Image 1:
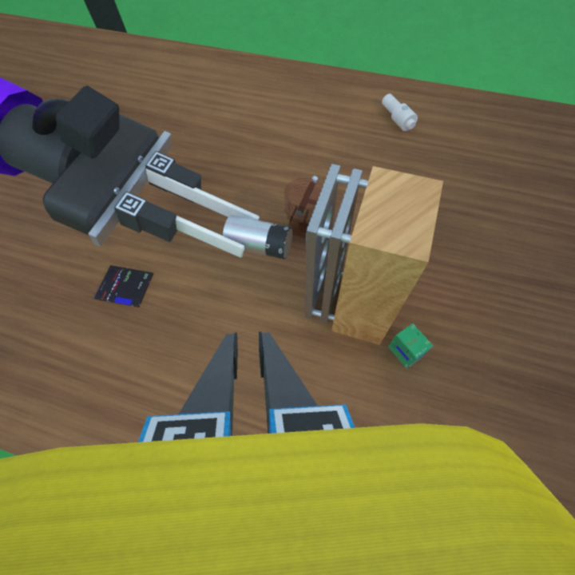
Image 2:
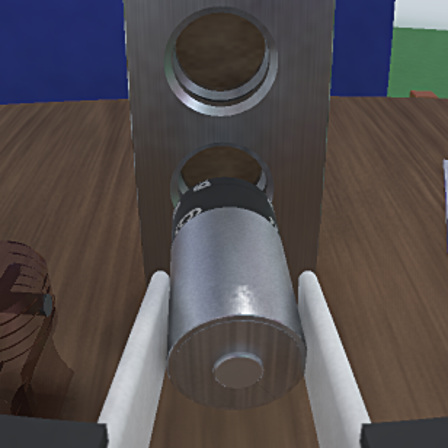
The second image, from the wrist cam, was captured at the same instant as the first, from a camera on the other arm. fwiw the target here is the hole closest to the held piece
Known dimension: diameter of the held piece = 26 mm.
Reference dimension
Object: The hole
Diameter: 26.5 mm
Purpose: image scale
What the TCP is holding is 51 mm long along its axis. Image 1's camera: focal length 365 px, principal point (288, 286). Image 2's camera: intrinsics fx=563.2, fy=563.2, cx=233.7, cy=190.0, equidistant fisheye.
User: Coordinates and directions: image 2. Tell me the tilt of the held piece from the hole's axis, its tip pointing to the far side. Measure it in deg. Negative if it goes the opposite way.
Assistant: -2
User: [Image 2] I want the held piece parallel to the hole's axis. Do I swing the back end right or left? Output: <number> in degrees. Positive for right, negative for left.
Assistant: -2
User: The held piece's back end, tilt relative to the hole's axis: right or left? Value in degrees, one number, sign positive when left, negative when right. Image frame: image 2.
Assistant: -2
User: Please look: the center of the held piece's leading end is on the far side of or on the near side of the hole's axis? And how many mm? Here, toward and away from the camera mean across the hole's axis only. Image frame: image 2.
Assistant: Near side, 3.2 mm
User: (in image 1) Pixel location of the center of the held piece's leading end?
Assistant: (288, 243)
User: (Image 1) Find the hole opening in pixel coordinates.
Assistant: (316, 252)
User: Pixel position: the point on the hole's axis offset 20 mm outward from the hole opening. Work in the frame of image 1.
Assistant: (292, 246)
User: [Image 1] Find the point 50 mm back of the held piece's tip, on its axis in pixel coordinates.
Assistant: (229, 231)
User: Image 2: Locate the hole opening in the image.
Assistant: (222, 190)
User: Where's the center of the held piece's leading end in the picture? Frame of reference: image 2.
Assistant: (223, 221)
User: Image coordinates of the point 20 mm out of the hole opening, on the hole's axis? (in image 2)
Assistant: (223, 225)
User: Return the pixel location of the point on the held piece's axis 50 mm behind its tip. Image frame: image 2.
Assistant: (238, 367)
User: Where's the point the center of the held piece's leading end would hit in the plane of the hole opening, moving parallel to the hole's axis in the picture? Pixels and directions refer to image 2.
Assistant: (222, 180)
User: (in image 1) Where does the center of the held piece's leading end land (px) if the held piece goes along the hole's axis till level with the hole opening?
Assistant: (316, 250)
